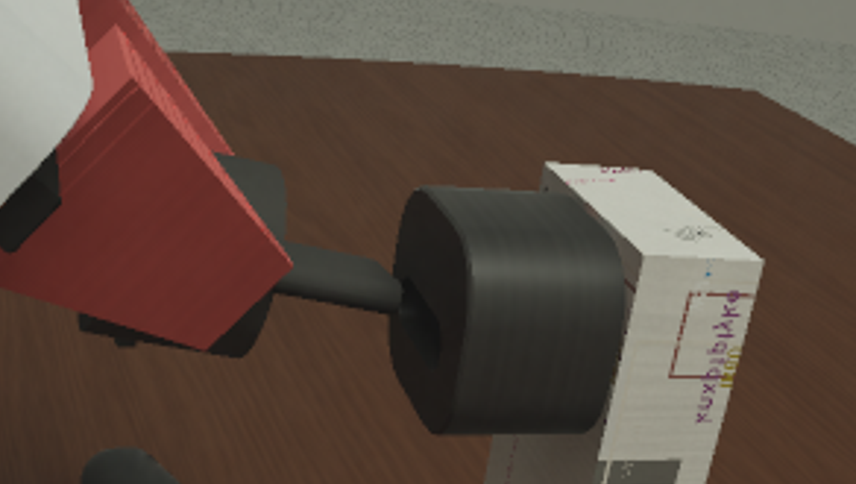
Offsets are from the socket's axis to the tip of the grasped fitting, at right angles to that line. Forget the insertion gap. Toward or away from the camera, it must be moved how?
Toward the camera
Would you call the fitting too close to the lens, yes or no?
No
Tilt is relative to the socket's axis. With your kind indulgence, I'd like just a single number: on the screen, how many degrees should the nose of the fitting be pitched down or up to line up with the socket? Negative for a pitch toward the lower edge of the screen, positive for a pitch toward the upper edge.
+9.4°
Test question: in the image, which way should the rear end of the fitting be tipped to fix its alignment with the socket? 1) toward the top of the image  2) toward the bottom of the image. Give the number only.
2
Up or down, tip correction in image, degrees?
Up 9.4°
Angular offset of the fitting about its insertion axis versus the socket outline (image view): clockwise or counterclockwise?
counterclockwise
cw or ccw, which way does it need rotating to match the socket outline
cw
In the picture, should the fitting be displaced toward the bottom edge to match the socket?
Yes
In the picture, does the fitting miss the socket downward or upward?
It misses upward in the picture.
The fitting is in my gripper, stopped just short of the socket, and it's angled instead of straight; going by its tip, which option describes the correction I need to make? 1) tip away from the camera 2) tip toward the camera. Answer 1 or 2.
2
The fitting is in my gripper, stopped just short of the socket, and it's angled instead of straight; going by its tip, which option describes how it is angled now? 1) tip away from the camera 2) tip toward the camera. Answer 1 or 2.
1
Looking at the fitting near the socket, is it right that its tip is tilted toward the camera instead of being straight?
No
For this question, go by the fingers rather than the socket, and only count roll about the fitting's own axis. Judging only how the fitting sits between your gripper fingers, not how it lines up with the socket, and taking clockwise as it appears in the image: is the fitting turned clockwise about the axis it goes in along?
No
